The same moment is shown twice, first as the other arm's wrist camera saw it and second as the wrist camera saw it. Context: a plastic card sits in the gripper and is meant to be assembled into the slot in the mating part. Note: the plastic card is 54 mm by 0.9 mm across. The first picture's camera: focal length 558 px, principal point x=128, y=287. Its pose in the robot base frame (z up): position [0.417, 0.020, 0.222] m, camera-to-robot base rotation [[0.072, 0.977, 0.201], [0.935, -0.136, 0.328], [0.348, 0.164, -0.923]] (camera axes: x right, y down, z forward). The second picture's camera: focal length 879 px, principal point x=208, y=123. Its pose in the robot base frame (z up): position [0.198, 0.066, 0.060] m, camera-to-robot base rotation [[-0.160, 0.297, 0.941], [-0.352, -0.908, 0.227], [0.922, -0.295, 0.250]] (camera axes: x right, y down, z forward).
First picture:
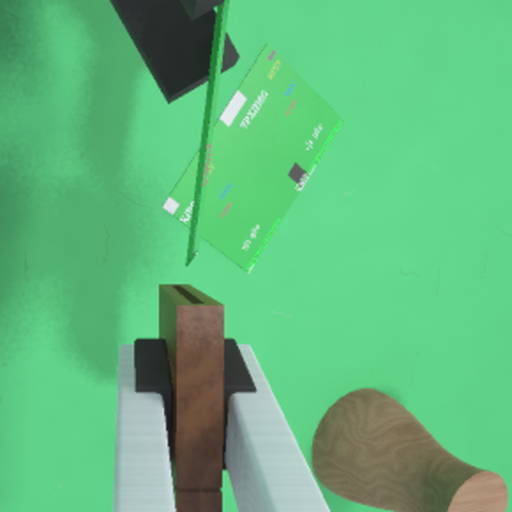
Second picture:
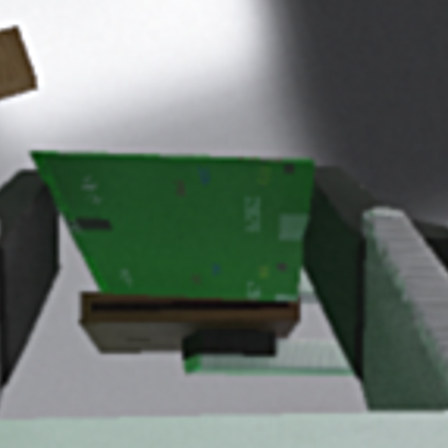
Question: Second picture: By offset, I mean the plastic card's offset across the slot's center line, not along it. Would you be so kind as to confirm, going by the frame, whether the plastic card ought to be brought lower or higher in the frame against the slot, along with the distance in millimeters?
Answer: Lower, 1.3 mm
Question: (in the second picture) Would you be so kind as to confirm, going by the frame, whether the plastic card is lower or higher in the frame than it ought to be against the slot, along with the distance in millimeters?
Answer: Higher, 1.3 mm
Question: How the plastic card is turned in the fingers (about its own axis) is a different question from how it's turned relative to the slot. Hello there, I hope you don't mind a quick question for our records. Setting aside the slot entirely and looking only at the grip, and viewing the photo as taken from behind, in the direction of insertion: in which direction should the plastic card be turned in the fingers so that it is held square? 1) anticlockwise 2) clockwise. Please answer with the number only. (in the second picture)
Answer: 1
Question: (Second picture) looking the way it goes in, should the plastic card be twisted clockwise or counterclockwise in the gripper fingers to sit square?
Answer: counterclockwise
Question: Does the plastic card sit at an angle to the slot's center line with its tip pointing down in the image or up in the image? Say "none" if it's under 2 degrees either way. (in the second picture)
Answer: down
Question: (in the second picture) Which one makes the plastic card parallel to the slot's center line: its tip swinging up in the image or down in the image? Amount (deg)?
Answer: up, 7 degrees
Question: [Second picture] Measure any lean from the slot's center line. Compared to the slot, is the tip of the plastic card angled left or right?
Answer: Right.
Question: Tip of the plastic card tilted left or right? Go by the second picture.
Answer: Right
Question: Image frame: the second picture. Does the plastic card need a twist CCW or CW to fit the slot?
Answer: It needs a 4° twist CCW.
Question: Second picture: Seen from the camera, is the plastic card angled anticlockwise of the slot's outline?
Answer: No
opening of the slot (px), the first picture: x=184, y=292
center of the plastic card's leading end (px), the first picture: x=190, y=260
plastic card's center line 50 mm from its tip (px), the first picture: x=216, y=53
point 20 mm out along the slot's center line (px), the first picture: x=184, y=209
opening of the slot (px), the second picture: x=190, y=305
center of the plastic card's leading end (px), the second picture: x=198, y=295
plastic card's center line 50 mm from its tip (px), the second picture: x=184, y=227
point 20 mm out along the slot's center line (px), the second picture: x=190, y=292
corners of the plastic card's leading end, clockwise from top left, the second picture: x=106, y=290, x=292, y=298, x=292, y=301, x=105, y=293
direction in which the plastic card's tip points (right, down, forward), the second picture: [0.05, 0.48, 0.88]
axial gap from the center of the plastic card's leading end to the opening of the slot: 7.8 mm
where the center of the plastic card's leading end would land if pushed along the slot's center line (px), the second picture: x=198, y=301
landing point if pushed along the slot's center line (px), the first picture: x=190, y=292
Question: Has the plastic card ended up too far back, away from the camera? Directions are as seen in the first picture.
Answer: No
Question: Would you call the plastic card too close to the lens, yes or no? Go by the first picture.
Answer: Yes
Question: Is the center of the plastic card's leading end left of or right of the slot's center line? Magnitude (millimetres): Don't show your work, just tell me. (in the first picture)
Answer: right, 1.5 mm
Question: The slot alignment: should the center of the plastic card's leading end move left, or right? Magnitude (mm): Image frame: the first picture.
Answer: left, 1.5 mm
